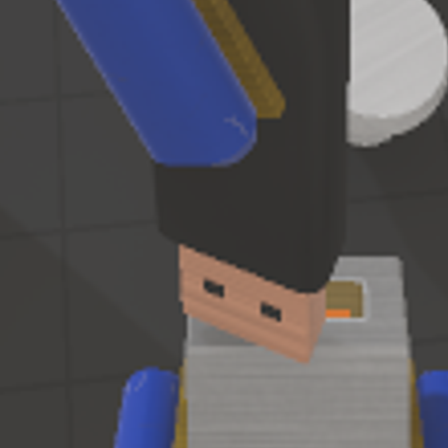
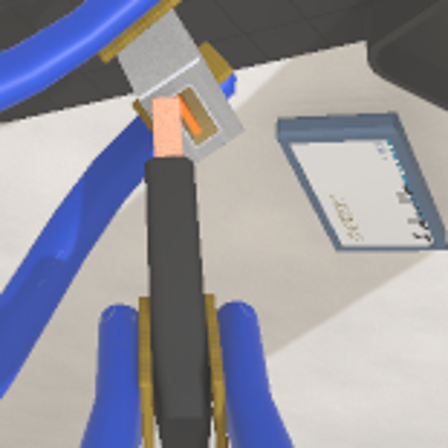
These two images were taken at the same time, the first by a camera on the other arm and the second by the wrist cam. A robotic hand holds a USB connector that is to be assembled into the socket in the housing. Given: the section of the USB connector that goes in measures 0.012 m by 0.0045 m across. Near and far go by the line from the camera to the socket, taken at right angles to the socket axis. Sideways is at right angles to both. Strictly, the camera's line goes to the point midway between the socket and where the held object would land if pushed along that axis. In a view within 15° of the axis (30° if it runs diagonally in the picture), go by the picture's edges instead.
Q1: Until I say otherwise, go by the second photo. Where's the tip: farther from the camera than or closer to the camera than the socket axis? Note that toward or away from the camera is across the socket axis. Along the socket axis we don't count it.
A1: Closer

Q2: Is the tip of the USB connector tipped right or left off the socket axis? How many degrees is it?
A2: Right, 19°

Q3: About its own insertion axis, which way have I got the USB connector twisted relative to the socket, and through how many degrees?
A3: Clockwise, through 23 degrees.

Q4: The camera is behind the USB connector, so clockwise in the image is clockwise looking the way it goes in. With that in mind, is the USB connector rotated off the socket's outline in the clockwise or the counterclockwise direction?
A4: It's rotated off in the clockwise direction.
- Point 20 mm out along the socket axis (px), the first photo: (294,96)
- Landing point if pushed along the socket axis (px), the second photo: (163,115)
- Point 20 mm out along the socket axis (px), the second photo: (242,208)
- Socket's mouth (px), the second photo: (193,116)
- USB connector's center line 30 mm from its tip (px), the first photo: (246,86)
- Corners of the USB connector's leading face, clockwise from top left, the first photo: (202,269), (326,319), (307,367), (181,314)
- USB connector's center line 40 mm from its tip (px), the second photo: (181,377)

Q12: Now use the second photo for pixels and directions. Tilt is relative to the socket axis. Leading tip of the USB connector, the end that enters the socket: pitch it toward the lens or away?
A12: Away
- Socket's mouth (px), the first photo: (296,300)

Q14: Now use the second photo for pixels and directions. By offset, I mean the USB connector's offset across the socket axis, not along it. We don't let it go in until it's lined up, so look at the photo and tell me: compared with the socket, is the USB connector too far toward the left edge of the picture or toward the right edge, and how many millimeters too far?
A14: Toward the left edge, 4.3 mm

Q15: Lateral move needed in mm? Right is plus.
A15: 4.3 mm
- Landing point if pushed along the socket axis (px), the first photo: (253,332)
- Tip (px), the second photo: (166,121)
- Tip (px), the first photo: (253,316)

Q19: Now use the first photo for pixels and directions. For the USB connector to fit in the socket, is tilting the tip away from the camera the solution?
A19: No

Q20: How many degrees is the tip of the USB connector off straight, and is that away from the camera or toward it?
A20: 20°, away from the camera

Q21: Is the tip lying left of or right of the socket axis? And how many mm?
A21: Left, 3.9 mm

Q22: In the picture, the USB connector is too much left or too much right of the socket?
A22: Too much left
